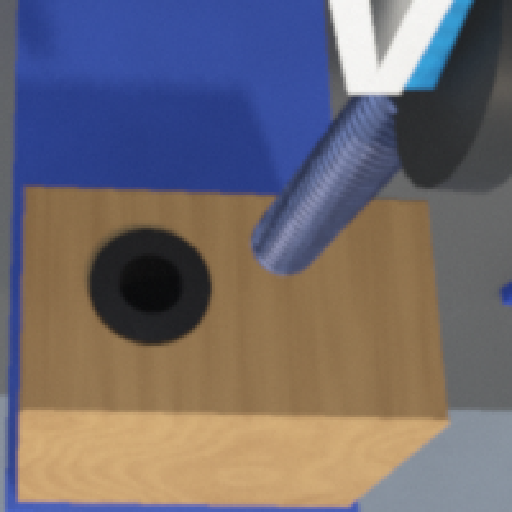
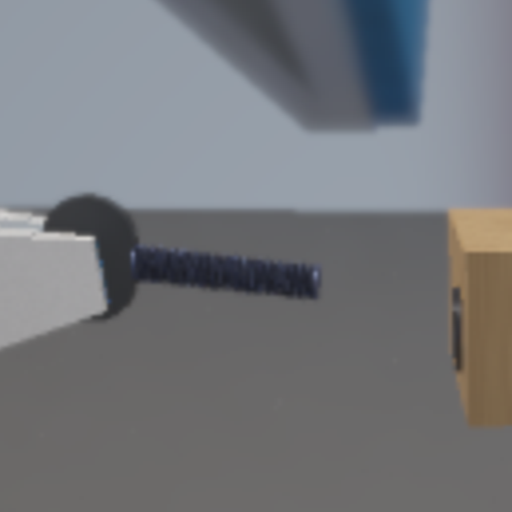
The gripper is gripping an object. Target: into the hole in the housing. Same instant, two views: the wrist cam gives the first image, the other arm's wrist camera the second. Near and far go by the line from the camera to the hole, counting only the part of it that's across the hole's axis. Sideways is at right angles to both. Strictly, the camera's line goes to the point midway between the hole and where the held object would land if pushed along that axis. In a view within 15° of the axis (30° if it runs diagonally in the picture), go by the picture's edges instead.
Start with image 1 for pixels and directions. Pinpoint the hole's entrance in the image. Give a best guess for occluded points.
x=150, y=283
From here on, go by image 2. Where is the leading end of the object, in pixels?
x=319, y=283
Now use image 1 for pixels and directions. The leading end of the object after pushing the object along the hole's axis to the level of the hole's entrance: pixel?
x=236, y=335
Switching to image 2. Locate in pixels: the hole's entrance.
x=454, y=329
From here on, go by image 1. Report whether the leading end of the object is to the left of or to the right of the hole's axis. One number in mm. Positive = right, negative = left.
10
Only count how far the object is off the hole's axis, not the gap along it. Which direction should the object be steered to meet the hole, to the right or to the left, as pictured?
It should be steered to the left.
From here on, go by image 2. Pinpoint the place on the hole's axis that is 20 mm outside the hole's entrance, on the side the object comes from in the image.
x=322, y=330
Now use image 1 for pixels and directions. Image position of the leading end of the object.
x=282, y=244
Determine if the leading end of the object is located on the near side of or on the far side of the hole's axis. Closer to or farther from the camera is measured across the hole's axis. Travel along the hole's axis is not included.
Near side
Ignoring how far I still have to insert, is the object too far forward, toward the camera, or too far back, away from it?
It's too far forward.
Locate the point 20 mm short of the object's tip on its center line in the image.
x=371, y=139
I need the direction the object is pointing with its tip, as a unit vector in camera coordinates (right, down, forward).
[-0.14, 0.19, 0.97]
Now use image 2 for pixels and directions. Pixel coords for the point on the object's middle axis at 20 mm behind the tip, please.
x=187, y=268
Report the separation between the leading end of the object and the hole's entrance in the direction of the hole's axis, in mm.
20
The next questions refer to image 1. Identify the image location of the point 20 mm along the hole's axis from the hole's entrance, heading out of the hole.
x=178, y=187
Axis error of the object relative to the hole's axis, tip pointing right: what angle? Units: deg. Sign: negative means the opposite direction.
-6
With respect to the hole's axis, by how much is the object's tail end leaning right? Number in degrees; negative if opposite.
6
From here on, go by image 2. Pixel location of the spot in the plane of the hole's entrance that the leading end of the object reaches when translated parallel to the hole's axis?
x=450, y=283
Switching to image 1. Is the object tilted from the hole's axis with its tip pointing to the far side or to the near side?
Far side
